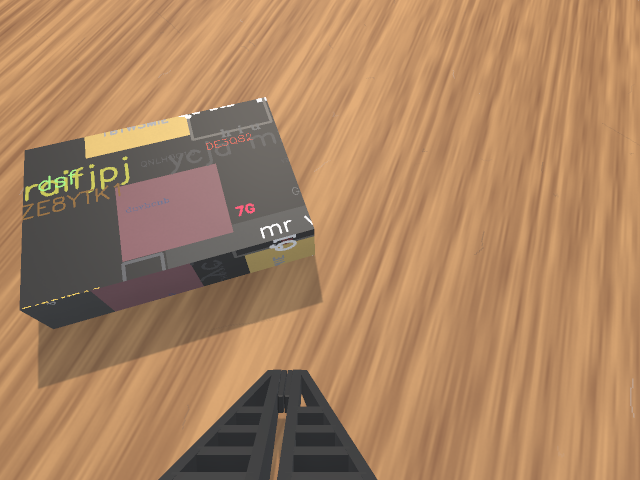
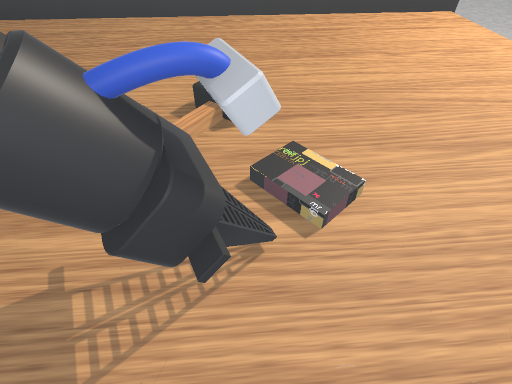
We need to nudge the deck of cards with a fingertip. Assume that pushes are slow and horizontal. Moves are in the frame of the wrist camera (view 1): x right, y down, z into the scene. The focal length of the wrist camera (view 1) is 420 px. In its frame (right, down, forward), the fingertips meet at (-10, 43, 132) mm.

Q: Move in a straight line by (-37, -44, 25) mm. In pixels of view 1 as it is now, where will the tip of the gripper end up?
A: (193, 237)

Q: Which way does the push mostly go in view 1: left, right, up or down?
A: up

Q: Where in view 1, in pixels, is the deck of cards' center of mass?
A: (169, 202)

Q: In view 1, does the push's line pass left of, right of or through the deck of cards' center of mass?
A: Through it

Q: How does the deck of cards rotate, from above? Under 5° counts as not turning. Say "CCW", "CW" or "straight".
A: straight

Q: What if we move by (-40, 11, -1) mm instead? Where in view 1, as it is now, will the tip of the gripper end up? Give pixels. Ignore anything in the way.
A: (158, 412)

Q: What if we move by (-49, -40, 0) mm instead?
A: (131, 249)

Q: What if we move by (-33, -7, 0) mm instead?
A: (180, 356)
